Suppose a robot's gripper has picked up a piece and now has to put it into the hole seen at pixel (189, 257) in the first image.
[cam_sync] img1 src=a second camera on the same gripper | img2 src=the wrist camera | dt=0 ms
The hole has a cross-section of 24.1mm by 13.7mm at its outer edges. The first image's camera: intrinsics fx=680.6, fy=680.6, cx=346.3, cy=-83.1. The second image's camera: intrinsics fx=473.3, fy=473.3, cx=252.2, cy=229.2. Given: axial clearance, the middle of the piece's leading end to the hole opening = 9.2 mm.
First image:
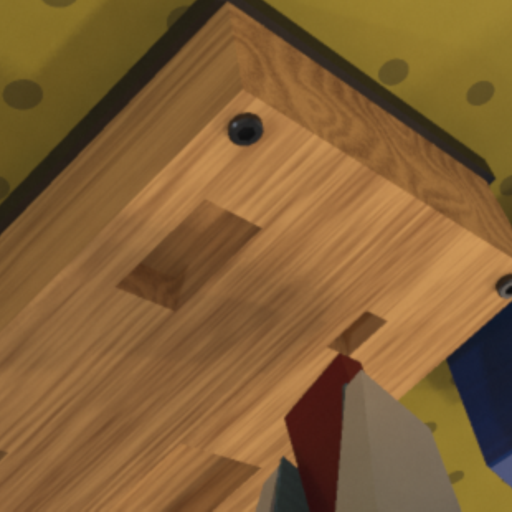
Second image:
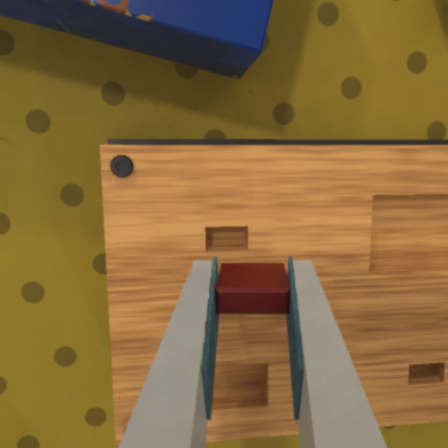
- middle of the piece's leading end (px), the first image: (321, 385)
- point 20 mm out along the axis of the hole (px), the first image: (194, 365)
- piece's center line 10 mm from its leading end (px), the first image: (338, 435)
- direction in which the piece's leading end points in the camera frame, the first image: [-0.34, -0.29, 0.89]
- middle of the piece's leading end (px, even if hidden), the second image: (252, 273)
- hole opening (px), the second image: (228, 387)
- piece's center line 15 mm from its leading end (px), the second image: (252, 289)
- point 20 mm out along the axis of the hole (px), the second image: (235, 426)
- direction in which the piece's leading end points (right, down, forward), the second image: [0.00, -0.17, 0.99]
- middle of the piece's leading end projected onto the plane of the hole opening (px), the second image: (248, 264)
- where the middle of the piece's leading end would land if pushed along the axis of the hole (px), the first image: (311, 340)
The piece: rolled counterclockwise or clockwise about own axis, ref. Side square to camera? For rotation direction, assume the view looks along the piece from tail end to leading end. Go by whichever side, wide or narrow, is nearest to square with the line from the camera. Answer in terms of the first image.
counterclockwise
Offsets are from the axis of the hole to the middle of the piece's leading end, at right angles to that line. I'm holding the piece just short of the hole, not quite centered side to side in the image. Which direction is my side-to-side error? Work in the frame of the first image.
Rightward.
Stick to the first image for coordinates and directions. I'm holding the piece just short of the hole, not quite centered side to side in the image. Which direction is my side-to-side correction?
Leftward.
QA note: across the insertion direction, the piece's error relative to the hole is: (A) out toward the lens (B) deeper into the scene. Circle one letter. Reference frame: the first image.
B
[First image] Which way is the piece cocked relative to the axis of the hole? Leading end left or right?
left
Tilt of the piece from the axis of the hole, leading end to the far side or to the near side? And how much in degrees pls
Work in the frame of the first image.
5° to the far side
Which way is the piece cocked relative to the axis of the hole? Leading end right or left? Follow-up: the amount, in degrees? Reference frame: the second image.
8° right
